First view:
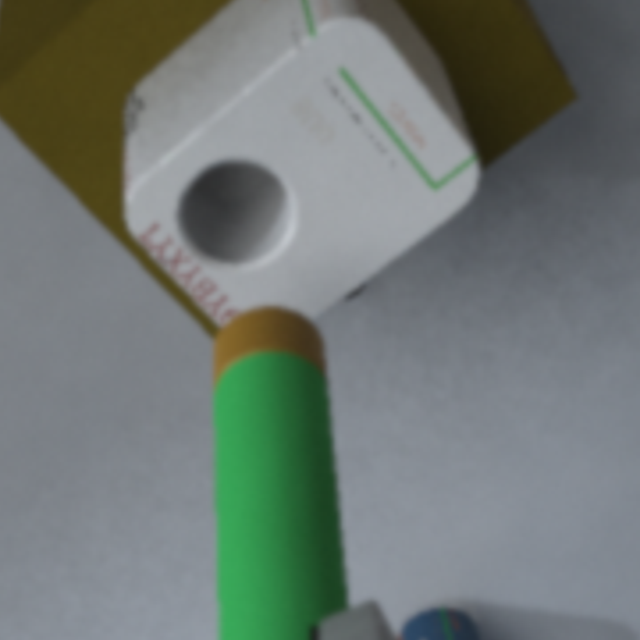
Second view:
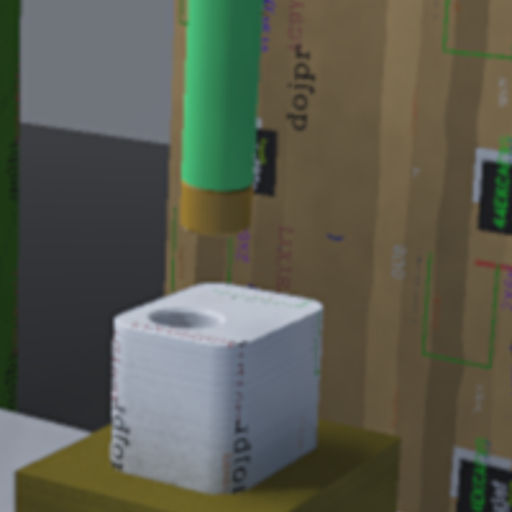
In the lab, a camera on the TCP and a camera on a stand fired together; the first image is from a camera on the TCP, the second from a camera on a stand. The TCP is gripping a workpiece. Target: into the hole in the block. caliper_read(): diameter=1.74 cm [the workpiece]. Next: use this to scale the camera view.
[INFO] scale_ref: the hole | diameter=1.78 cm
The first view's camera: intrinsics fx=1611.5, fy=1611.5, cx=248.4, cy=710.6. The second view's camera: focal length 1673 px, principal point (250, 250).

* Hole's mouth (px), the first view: (237, 216)
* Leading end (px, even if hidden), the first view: (268, 349)
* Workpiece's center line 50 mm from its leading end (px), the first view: (281, 577)
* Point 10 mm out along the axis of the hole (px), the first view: (240, 245)
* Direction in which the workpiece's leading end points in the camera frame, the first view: [-0.03, -0.76, 0.65]
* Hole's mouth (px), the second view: (186, 317)
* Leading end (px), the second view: (215, 226)
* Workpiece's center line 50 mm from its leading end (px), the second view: (224, 24)
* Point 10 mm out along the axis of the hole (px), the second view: (187, 279)
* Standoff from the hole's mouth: 25.6 mm
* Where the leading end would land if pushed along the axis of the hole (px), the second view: (211, 327)
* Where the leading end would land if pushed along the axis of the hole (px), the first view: (257, 269)
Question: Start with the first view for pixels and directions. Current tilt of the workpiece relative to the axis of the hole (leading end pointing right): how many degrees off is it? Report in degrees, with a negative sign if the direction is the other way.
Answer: 3
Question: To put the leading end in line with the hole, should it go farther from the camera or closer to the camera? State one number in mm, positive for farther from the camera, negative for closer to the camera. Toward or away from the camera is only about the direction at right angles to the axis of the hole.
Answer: -9.8
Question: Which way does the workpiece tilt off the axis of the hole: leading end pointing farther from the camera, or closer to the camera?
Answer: Closer
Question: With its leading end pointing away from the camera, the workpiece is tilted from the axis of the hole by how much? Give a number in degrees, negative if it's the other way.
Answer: -6
